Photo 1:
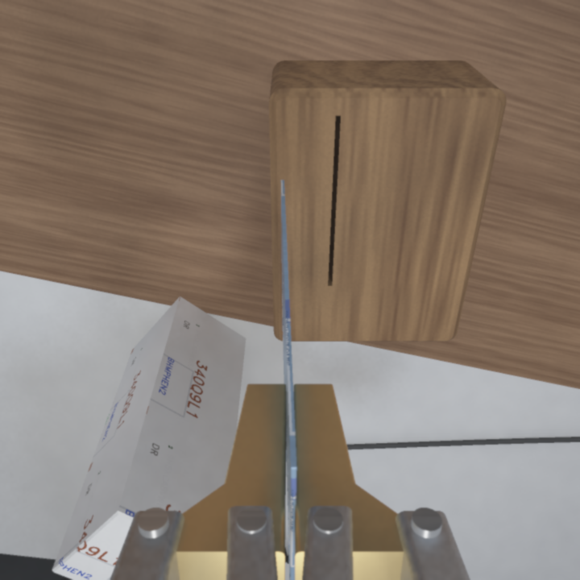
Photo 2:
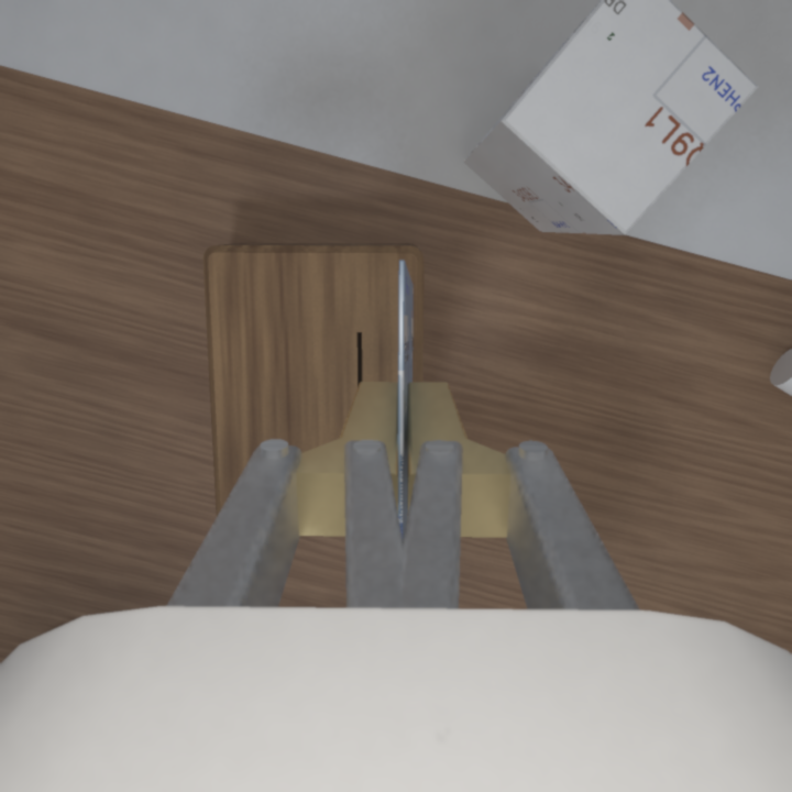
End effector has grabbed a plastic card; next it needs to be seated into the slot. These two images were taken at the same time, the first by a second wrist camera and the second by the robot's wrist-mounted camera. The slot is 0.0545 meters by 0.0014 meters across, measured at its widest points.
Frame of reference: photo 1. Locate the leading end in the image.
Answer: [283, 259]

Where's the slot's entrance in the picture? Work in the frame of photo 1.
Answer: [333, 208]

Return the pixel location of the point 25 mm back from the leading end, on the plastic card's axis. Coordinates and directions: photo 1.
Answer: [285, 317]

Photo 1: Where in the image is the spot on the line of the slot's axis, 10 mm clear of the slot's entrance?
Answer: [336, 224]

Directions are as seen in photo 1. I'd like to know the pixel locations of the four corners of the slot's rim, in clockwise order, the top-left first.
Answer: [335, 118], [340, 118], [332, 283], [327, 283]

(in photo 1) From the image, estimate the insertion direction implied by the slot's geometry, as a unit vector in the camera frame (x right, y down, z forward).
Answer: [0.00, -0.56, 0.83]

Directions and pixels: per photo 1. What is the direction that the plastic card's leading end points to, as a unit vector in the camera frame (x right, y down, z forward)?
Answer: [-0.03, -0.66, 0.75]

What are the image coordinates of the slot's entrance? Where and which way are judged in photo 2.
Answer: [360, 423]

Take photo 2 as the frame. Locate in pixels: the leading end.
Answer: [410, 381]

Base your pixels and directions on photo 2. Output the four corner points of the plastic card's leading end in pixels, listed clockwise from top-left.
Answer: [410, 290], [413, 290], [411, 469], [408, 469]

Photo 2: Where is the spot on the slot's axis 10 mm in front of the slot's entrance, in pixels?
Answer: [358, 432]

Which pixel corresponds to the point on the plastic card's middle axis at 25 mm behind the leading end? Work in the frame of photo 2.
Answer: [408, 388]

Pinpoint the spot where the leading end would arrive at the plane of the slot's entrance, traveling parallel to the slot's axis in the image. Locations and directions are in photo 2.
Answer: [410, 377]

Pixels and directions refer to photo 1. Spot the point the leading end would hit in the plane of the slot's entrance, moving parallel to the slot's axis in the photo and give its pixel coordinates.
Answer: [283, 250]

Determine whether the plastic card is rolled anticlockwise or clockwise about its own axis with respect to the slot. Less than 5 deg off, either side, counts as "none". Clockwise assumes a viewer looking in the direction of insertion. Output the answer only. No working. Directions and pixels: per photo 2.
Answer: none

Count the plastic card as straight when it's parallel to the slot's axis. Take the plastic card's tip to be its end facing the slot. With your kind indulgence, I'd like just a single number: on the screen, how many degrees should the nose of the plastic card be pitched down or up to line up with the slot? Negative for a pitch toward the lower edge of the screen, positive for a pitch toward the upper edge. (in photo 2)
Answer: +7.3°

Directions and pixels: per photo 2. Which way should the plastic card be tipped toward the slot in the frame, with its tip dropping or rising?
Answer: rising

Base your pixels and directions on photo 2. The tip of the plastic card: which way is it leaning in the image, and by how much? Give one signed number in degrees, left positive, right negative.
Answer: -1.7°

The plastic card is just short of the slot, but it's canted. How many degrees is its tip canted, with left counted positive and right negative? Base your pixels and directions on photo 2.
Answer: -1.7°

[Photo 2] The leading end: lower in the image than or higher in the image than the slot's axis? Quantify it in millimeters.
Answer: 14.0 mm higher

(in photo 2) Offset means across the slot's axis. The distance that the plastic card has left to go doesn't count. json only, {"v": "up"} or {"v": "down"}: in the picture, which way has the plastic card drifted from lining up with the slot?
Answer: {"v": "up"}

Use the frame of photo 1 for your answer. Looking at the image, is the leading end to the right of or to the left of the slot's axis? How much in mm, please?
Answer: 15.8 mm left

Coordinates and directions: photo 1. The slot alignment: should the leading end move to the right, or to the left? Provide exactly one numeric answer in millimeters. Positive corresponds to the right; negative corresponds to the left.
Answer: 15.8
